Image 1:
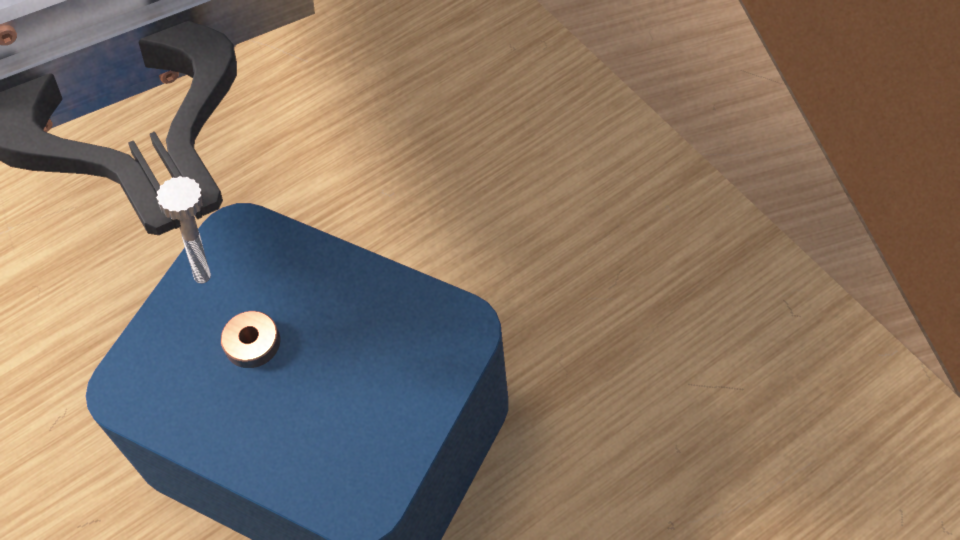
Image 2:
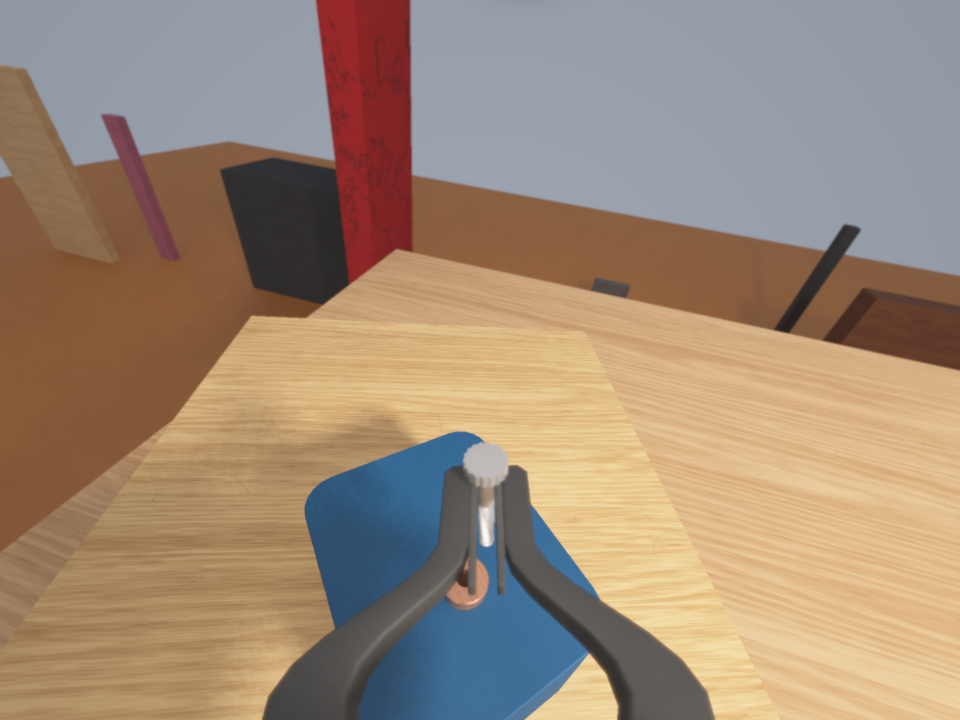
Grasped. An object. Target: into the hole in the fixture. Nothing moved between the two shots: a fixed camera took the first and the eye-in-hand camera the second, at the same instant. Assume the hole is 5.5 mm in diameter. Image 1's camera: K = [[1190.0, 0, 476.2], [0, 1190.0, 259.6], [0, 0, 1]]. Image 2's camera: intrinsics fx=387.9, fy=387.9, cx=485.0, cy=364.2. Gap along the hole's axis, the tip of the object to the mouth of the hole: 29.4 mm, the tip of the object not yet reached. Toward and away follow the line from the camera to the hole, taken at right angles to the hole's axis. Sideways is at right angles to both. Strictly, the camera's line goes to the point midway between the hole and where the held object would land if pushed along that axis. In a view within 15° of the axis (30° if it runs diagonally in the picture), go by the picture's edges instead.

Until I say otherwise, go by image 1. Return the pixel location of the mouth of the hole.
[248, 335]
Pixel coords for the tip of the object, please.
[202, 277]
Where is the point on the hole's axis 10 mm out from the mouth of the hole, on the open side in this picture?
[239, 316]
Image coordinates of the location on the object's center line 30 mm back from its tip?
[181, 201]
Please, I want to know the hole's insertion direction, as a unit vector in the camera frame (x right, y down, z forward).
[0.07, 0.52, 0.85]
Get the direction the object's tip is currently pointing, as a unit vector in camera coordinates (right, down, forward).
[-0.03, 0.57, 0.82]
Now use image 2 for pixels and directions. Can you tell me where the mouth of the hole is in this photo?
[465, 578]
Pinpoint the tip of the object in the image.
[486, 539]
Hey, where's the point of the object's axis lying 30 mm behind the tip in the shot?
[485, 467]
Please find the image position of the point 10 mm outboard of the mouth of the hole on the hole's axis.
[467, 563]
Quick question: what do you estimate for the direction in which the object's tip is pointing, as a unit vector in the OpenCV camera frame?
[0.01, 0.79, 0.61]
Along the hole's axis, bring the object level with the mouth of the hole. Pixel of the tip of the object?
[476, 588]
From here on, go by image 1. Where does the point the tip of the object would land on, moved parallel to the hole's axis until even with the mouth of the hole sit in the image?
[231, 334]
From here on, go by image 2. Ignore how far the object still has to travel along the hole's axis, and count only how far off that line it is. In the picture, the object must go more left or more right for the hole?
More left
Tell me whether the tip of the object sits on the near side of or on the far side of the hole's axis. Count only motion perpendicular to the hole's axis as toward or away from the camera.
Near side
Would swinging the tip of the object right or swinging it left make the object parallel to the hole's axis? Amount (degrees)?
Left, 6 deg
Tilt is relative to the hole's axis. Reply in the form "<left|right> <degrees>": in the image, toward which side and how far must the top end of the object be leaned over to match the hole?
right 6
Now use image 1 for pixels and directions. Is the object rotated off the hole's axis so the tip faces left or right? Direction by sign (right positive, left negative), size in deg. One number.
-6
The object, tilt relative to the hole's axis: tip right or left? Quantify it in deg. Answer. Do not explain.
Left, 6 deg
